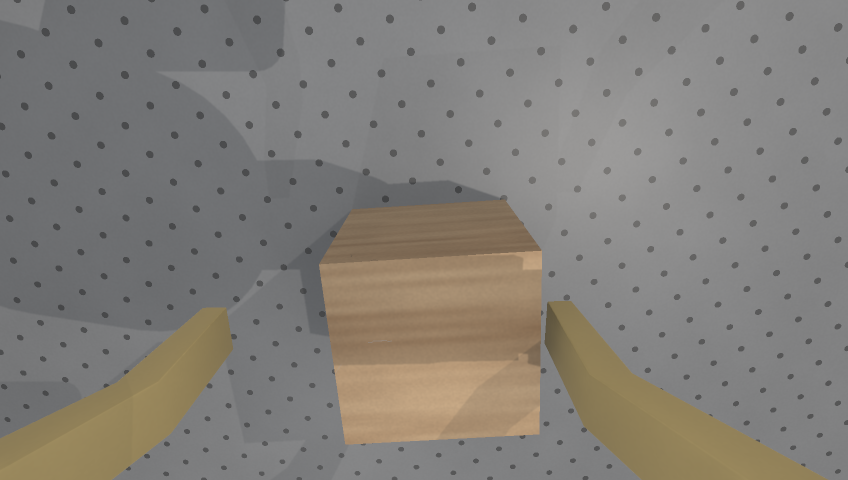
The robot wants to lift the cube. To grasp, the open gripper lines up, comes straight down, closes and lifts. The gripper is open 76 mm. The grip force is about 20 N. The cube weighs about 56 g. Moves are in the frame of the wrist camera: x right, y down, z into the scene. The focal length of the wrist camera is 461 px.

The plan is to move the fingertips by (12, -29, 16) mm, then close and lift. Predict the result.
It's held firmly, and lifts cleanly.

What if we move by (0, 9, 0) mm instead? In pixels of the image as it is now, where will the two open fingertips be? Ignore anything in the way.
(229, 366) and (545, 361)

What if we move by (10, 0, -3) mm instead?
(267, 331) and (591, 325)

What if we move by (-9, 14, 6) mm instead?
(206, 379) and (505, 374)

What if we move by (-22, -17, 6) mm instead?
(152, 258) and (451, 252)

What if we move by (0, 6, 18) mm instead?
(256, 338) and (527, 333)
